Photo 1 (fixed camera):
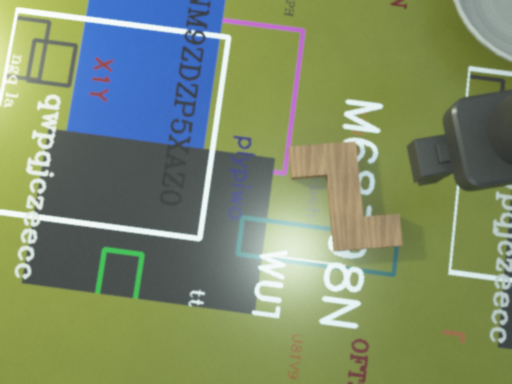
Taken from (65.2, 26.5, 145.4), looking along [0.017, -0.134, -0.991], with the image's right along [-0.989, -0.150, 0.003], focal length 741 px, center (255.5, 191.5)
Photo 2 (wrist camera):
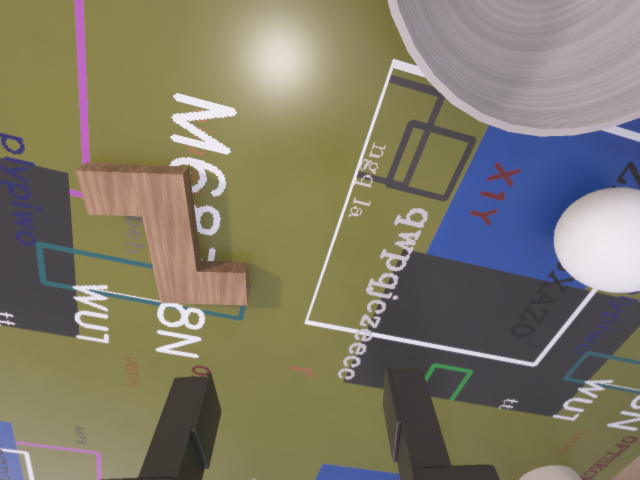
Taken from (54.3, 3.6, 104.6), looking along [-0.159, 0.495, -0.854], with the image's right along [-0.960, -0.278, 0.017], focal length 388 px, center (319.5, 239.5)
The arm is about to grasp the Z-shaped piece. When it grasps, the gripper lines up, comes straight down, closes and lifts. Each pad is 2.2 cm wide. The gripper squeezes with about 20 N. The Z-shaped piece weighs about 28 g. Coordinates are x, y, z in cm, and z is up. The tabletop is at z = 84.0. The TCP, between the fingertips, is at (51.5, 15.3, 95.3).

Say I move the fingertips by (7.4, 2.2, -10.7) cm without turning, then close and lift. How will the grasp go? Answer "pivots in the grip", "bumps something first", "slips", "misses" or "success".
success

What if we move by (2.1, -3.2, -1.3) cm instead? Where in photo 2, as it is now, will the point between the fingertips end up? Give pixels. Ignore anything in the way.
(266, 287)

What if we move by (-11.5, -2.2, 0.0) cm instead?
(604, 403)

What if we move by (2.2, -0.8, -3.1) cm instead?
(255, 304)

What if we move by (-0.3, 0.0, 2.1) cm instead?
(308, 445)

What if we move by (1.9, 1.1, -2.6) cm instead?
(253, 346)

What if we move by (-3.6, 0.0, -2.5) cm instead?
(382, 353)
